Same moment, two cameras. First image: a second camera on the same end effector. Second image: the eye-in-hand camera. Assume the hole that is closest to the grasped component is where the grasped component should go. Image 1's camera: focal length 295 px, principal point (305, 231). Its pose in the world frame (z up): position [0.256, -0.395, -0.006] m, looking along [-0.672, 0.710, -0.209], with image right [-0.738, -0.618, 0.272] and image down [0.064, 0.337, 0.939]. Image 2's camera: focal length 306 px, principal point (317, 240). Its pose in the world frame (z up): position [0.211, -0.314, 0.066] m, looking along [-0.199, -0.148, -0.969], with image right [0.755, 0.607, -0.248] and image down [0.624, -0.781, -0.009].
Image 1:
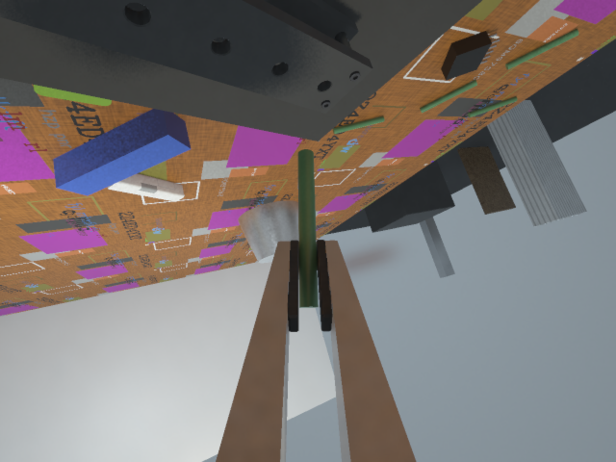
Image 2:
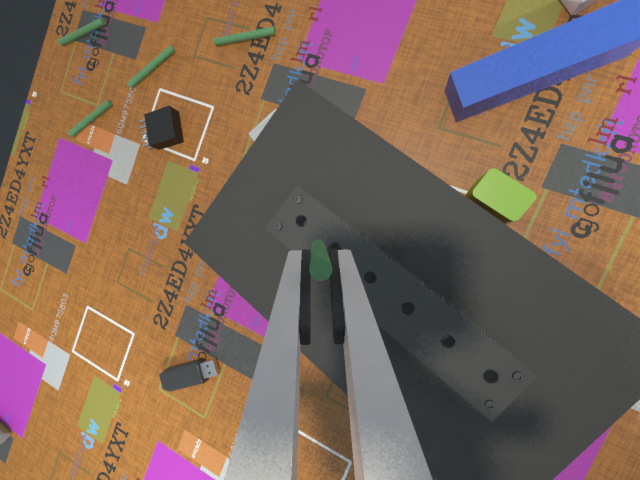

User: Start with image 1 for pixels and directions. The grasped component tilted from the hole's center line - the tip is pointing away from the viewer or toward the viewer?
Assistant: away
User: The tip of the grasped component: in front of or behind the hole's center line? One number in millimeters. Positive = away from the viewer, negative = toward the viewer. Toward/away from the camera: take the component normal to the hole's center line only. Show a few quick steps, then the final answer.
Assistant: Tip at (305, 153), hole at (280, 69)
Gap along the axis ≈ 32.8 mm
Pushed straight in, it lands at (280, 72)
Its miss has a component of 2.8 px away from the viewer
Scale that way ≈ 2.09 px/mm
Offset = 2.8 / 2.09 = 1.3 mm
Answer: 1.3
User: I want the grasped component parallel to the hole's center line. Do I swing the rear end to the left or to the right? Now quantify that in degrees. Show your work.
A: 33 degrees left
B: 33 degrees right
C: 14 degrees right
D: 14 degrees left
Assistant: Tip at (305, 153)
30 mm back along its center line: (307, 240)
If it were straight, that would be at (331, 238)
The difference has a component of 23.1 px to the left
At about 3.26 px/mm, that's 23.1 / 3.26 = 7.1 mm
Its rear end leans asin(7.1 / 30) = 14° that way, so its tip points to the right
Answer: C
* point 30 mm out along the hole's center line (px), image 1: (303, 144)
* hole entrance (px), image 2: (334, 248)
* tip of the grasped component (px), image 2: (318, 246)
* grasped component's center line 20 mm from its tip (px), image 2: (319, 252)
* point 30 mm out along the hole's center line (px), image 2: (320, 249)
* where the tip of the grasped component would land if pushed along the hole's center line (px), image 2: (334, 245)
